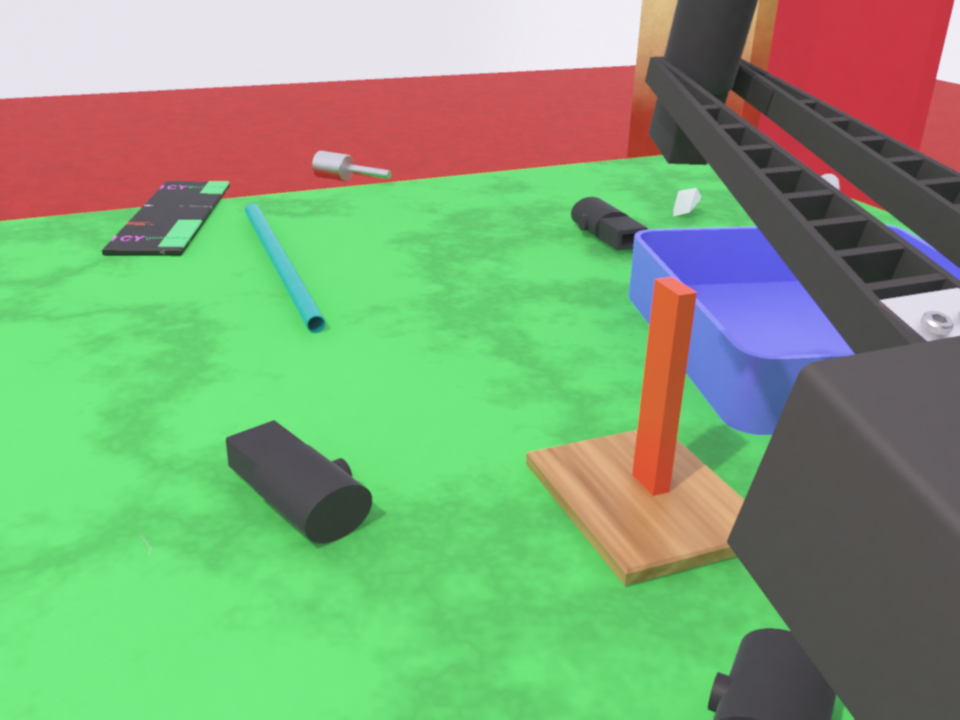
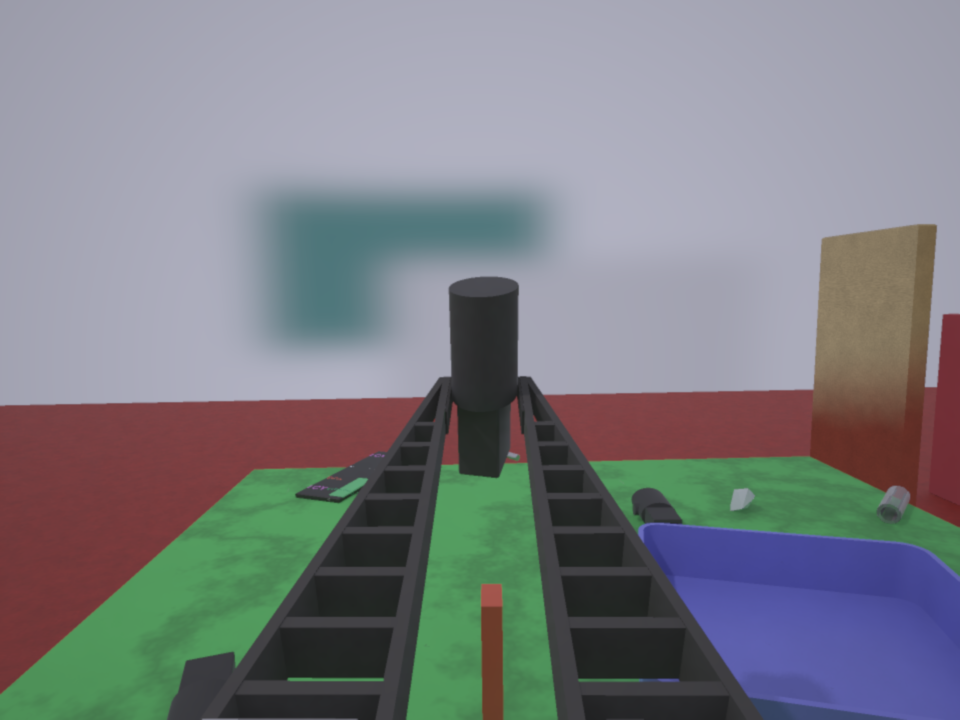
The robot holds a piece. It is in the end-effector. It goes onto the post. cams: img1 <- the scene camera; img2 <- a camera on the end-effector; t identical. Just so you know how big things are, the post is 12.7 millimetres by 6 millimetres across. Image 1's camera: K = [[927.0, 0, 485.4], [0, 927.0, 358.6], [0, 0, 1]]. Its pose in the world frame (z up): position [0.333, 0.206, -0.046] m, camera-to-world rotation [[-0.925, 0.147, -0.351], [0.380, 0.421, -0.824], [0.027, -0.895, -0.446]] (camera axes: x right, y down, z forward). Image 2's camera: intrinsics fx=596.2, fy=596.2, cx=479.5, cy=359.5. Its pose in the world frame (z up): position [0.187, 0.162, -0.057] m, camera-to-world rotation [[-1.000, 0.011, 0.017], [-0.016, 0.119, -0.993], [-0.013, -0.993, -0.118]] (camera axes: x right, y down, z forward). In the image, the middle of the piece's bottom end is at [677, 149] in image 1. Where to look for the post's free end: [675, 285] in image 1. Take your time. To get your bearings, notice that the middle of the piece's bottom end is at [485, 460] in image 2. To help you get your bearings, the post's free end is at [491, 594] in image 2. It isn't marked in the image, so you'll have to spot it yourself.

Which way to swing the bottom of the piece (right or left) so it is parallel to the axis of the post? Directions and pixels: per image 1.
right
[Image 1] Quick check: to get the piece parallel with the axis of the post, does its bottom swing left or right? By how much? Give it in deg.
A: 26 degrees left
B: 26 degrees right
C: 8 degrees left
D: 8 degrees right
D
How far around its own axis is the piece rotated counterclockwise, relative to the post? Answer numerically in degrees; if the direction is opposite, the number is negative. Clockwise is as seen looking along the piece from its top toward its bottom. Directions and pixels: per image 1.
-12
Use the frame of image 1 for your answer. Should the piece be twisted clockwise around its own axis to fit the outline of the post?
no
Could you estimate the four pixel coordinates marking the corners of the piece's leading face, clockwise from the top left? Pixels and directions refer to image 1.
[647, 133], [686, 134], [708, 165], [667, 164]
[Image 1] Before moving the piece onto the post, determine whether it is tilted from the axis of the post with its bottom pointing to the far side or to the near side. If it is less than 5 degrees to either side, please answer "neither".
far side
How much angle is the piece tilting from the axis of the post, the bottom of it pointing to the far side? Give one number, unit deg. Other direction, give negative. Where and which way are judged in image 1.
11
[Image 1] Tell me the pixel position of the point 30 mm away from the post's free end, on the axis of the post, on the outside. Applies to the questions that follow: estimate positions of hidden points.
[688, 182]
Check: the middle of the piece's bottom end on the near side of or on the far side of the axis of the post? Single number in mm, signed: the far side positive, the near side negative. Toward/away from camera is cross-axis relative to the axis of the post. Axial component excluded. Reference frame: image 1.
3.7
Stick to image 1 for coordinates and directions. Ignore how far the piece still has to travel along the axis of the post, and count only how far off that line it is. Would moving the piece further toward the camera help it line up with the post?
Yes
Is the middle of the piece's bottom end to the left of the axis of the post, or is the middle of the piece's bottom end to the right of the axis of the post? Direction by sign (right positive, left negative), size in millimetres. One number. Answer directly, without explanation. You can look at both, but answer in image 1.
-4.1
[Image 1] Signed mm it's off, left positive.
4.1 mm
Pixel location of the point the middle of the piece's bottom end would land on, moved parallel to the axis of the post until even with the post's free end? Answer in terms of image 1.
[661, 279]
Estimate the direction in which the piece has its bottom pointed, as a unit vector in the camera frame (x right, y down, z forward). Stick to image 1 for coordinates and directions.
[-0.12, 0.77, 0.62]
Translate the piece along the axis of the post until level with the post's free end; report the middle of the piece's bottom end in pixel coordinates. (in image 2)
[487, 585]
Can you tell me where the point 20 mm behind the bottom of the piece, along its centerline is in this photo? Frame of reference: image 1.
[696, 77]
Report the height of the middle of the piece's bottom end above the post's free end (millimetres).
37.7 mm
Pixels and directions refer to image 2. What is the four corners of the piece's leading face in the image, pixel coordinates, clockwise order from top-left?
[473, 443], [510, 447], [499, 479], [458, 474]
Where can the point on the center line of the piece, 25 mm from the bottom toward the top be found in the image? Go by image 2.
[484, 379]
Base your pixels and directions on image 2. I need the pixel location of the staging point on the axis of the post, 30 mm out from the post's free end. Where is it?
[490, 492]
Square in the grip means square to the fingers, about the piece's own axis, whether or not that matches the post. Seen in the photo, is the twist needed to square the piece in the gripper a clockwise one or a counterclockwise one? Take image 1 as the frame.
It's a counterclockwise twist.
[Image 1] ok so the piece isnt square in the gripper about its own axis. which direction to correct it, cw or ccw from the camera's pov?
ccw
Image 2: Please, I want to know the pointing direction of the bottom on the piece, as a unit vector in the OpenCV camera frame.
[0.01, 0.94, 0.34]
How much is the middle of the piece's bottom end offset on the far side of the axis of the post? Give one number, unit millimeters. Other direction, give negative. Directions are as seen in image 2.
5.4
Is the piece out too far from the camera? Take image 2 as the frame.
Yes
